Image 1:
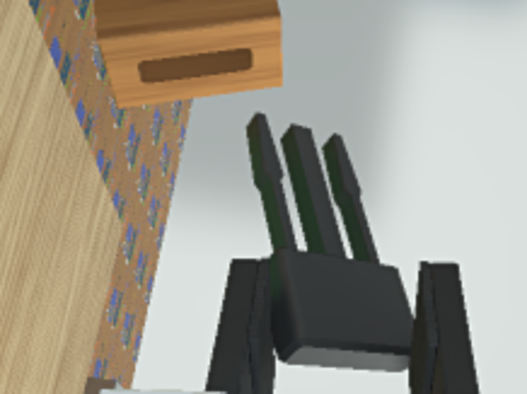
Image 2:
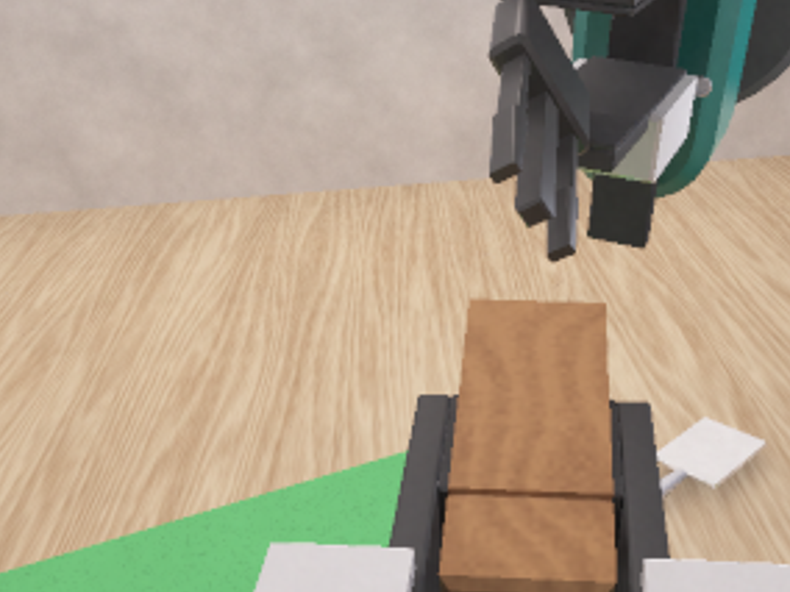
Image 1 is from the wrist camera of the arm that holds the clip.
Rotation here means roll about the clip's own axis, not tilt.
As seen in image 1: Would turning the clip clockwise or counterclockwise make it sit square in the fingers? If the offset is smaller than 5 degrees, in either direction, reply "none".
Counterclockwise

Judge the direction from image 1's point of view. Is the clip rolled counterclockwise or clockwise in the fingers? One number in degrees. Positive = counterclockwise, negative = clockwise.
-33

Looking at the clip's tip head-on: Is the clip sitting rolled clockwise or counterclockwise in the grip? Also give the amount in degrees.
Counterclockwise, 33 degrees

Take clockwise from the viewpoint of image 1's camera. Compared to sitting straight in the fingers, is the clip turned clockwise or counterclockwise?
Clockwise
